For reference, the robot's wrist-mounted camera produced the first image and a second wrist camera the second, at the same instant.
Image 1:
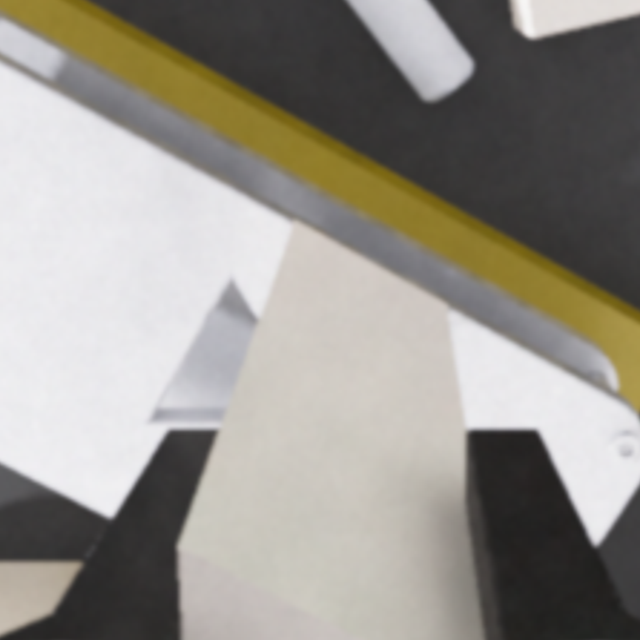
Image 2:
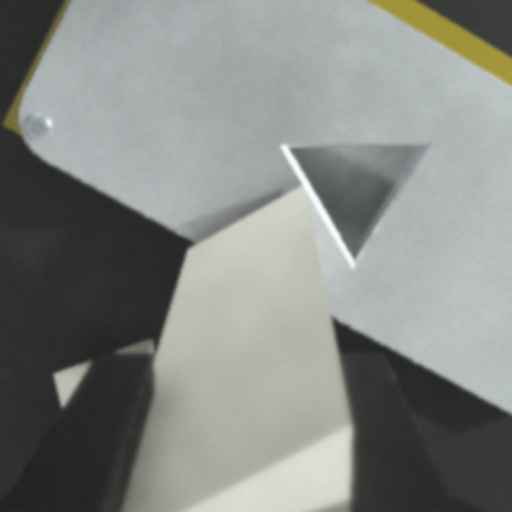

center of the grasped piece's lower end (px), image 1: (346, 304)
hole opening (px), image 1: (234, 374)
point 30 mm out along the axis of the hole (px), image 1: (202, 462)
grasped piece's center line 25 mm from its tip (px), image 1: (338, 366)
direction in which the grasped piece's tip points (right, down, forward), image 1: [0.00, -0.23, 0.97]
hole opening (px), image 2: (355, 186)
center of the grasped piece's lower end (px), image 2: (265, 249)
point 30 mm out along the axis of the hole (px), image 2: (374, 230)
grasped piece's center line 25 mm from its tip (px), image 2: (265, 295)
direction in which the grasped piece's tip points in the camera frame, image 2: [0.00, -0.23, 0.97]
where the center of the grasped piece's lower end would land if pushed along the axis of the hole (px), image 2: (265, 245)
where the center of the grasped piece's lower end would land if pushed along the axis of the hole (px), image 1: (346, 300)
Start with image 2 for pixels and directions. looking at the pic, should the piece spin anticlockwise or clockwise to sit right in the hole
clockwise
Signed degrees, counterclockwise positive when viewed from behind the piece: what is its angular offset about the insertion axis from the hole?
+30
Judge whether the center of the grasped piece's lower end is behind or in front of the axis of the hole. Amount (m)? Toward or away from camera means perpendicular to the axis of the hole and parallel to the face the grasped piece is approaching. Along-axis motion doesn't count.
0.0081 m behind
